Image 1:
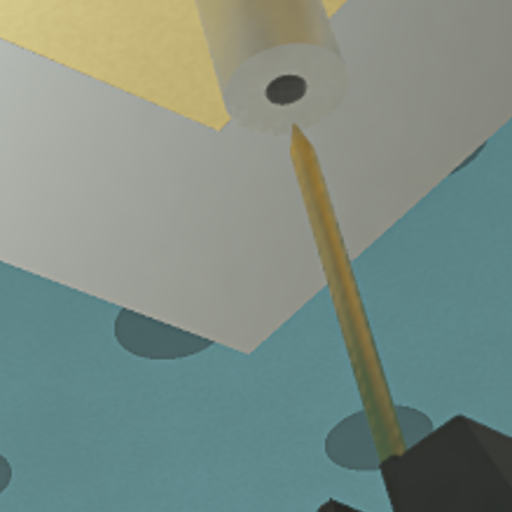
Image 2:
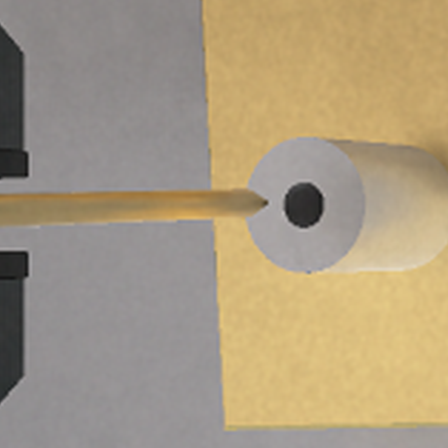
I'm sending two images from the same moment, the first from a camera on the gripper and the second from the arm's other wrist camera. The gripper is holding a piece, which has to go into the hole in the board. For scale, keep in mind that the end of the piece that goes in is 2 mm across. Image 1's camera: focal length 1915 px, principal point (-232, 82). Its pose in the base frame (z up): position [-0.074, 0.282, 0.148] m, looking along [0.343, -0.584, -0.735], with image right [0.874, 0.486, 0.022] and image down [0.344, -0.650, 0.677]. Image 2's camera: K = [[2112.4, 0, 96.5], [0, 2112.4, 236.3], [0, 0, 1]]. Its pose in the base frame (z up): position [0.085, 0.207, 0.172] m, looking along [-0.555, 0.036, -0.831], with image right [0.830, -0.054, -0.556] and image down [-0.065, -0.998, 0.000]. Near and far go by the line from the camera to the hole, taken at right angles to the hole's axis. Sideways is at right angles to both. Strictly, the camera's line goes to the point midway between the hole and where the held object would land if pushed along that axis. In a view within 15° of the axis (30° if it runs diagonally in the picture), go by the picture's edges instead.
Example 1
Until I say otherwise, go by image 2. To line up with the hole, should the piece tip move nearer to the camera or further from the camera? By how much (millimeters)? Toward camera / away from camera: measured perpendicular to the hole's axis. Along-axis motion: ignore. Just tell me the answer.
Nearer, 0.6 mm

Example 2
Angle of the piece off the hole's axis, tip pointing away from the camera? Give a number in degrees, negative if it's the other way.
1

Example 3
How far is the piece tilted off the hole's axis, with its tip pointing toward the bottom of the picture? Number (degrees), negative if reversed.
-2

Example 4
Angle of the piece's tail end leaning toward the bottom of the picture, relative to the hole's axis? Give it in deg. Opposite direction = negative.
2
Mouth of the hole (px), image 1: (286, 89)
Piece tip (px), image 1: (294, 124)
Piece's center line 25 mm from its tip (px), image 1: (373, 390)
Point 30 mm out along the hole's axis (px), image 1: (384, 394)
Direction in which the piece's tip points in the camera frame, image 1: [-0.02, -0.70, 0.71]
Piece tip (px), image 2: (267, 202)
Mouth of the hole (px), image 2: (303, 205)
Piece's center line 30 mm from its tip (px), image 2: (22, 209)
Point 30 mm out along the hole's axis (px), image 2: (66, 198)
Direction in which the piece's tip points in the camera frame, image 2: [0.54, -0.03, 0.84]
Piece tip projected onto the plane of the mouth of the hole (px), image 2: (296, 203)
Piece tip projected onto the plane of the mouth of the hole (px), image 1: (281, 86)

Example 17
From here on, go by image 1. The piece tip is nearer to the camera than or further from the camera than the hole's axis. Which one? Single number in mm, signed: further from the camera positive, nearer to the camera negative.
-0.5
